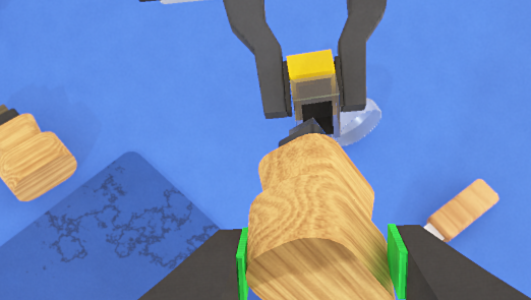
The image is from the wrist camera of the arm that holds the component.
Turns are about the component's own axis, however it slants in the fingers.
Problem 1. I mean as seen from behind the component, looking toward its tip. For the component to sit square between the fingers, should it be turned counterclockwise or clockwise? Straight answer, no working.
clockwise
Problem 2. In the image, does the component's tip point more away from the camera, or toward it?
away
